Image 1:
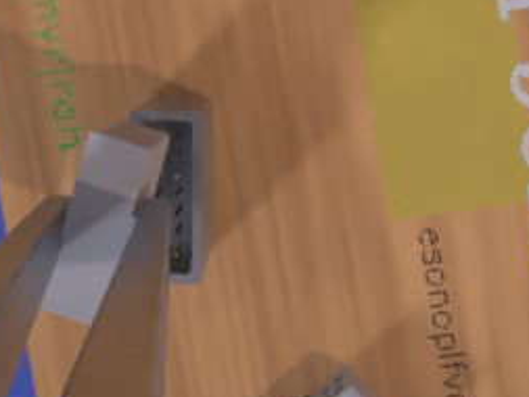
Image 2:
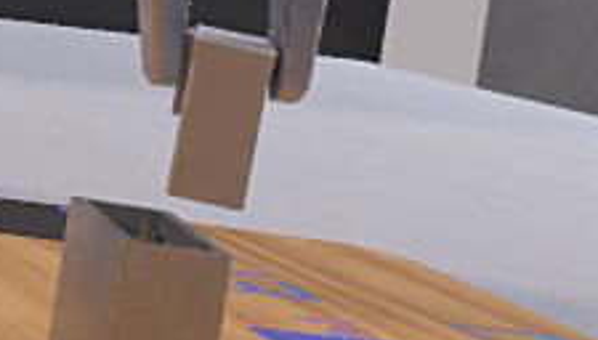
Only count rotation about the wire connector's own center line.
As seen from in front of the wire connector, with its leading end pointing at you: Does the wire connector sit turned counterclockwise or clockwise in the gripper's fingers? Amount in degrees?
Counterclockwise, 15°
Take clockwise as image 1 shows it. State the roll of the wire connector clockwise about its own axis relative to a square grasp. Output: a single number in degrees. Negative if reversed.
15
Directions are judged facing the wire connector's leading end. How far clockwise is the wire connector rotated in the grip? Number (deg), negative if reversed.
-15
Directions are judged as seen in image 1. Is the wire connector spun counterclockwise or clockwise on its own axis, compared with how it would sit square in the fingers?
Clockwise
